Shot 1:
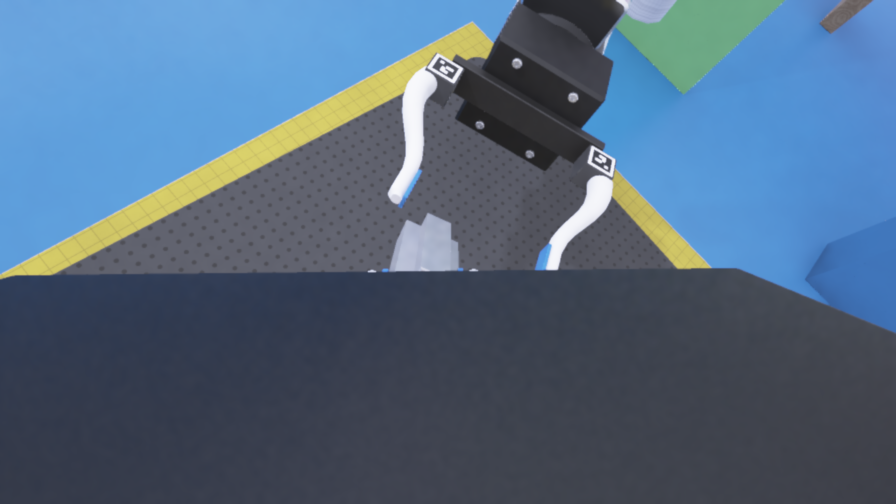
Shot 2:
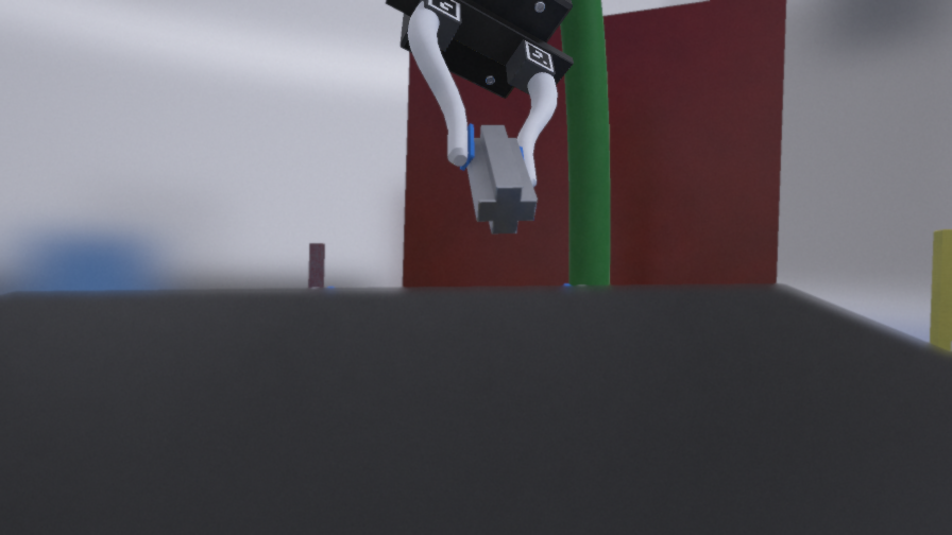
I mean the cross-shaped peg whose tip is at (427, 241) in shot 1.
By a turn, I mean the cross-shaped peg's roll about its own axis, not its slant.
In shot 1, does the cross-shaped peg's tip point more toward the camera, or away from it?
away
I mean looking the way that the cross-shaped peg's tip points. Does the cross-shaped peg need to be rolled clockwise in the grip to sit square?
no
